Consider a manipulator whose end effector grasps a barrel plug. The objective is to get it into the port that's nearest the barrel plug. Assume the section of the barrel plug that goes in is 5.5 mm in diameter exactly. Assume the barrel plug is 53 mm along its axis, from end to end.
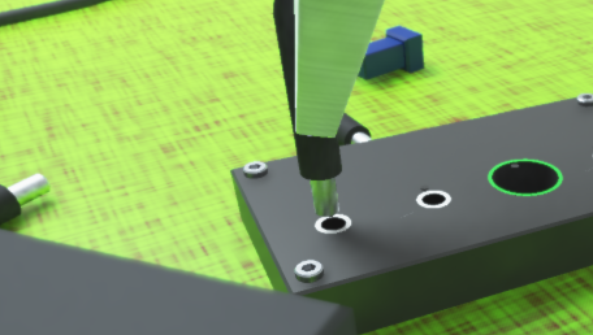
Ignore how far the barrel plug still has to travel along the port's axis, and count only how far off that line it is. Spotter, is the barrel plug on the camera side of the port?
No
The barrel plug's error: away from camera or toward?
Away from the camera.
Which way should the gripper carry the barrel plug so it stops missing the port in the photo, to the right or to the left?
It should carry it to the right.
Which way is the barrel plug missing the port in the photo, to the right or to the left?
It's missing it to the left.
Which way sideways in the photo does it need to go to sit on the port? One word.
right
